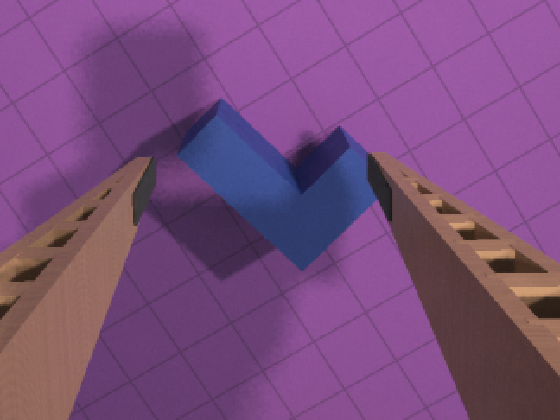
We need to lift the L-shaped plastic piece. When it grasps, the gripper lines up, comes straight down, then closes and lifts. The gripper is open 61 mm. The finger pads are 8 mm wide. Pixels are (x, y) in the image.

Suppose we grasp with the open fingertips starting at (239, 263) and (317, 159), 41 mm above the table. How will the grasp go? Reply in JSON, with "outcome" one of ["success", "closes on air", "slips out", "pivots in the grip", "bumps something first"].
{"outcome": "closes on air"}
